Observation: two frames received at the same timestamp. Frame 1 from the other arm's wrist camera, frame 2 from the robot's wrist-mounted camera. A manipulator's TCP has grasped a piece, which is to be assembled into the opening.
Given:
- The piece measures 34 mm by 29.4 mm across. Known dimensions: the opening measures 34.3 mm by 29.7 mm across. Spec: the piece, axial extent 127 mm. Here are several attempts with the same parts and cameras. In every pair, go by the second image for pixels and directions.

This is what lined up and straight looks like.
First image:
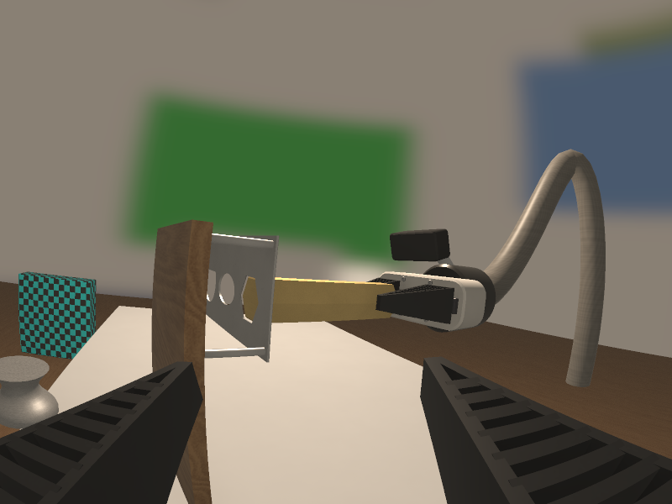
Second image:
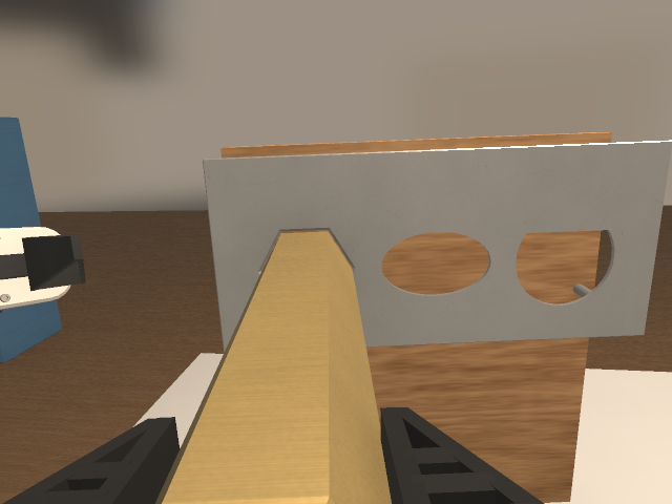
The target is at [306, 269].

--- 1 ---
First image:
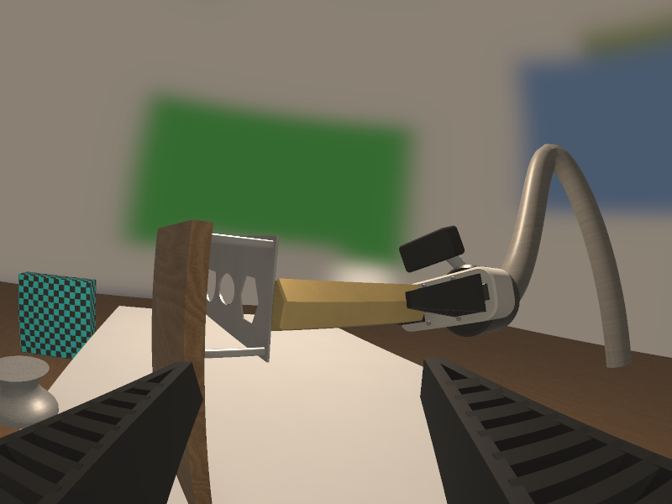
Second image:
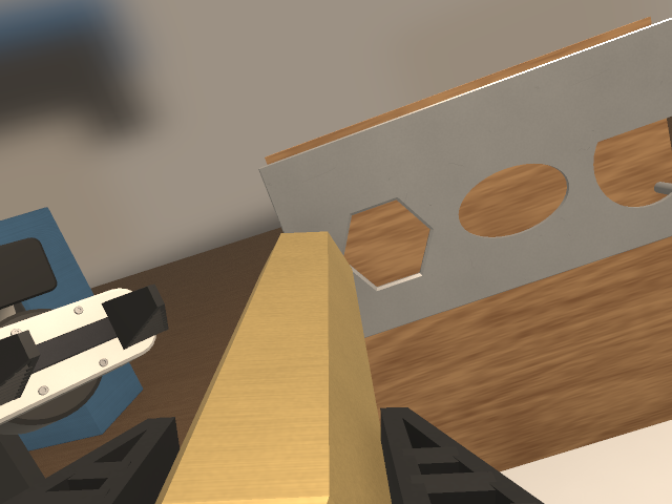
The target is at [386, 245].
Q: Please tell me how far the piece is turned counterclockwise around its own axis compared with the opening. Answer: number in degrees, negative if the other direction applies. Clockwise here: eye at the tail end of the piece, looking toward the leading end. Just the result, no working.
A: -17
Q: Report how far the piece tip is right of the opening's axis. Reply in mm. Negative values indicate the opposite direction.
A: -30.9
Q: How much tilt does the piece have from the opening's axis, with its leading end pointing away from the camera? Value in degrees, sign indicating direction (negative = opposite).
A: 0
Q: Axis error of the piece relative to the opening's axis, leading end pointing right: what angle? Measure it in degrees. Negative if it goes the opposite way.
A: 0
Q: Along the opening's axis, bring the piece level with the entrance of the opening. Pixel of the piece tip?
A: [306, 269]
